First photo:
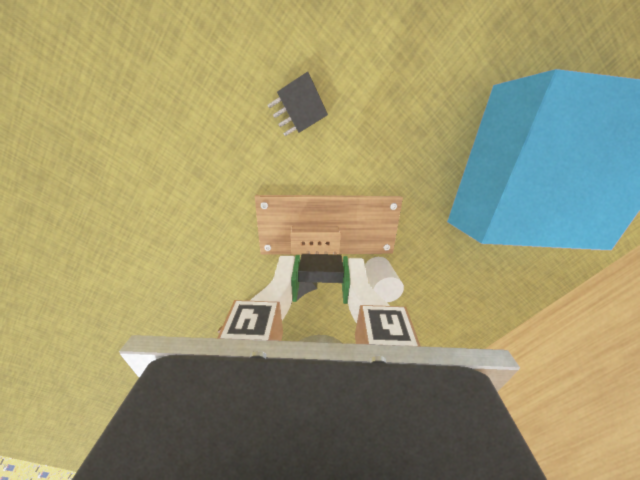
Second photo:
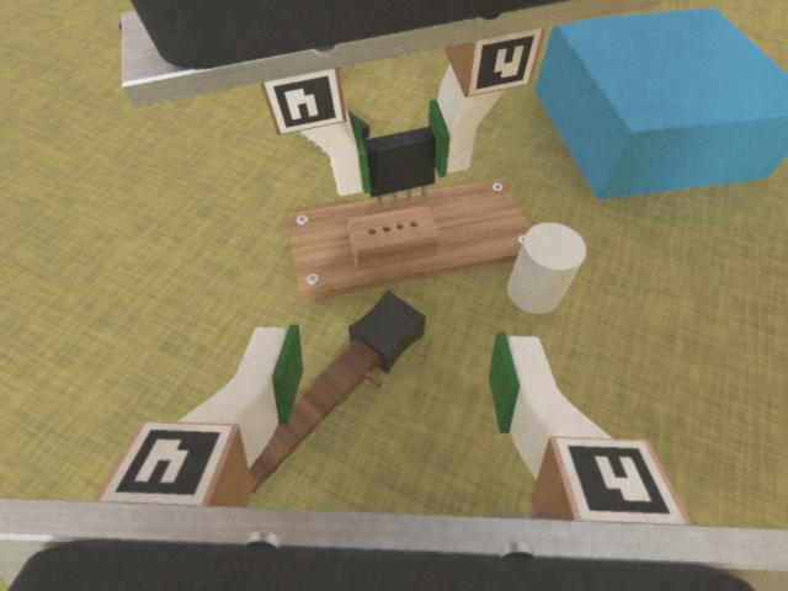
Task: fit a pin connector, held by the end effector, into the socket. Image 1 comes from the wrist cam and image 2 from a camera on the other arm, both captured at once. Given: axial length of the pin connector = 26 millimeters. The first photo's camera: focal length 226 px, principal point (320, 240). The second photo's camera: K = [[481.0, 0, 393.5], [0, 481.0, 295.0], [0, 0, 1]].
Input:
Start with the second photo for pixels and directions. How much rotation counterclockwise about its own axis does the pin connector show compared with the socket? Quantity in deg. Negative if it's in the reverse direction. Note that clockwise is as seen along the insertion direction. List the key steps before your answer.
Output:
Across its leading end, its midline runs from (377, 206) to (426, 196)
Matched to the socket, that would run from (377, 206) to (426, 196)
So it's rolled about 0°
=> 0
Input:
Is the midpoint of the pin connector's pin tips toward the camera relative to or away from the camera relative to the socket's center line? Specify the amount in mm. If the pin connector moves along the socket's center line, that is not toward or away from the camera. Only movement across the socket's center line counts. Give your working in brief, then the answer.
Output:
The second photo: leading end at (402, 201), socket at (393, 227)
The first photo: leading end at (321, 252), socket at (315, 243)
Let g be the gap along the axis, d the offset away from the second photo's camera, and s the offset to the right in the second photo
s ≈ 2.8 mm
In the second photo it looks 8.8 mm out along the axis: 0.66 g + 0.75 d - 0.01 s = 8.8
In the first photo it looks 5.4 mm out along the axis: 0.44 g - 0.84 d + 0.31 s = 5.4
Solving: g = 12.2 mm, d = 1.0 mm
=> Away, 1.0 mm
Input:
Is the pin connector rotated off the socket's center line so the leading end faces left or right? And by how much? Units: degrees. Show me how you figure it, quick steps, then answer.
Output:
Leading end at (402, 201)
20 mm back along its center line: (398, 154)
If it were straight, that would be at (403, 154)
The difference has a component of 5.0 px left
At about 3.3 px/mm, that's 5.0 / 3.3 = 1.5 mm
Its back end leans asin(1.5 / 20) = 4° that way, so its leading end points right
=> Right, 4 degrees
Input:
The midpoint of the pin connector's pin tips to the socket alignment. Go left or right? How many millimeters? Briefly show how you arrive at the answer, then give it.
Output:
Leading end at (402, 201), socket at (393, 227)
Gap along the axis ≈ 12.1 mm
Pushed straight in, it lands at (401, 225)
Its miss has a component of 7.8 px right
Scale that way ≈ 2.79 px/mm
Offset = 7.8 / 2.79 = 2.8 mm
=> Left, 2.8 mm
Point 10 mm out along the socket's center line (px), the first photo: (316, 251)
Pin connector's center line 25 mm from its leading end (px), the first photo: (320, 276)
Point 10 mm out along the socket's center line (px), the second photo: (393, 207)
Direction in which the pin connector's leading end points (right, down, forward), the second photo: [0.06, 0.55, 0.83]
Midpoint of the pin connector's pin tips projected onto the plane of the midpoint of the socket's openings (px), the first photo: (320, 243)
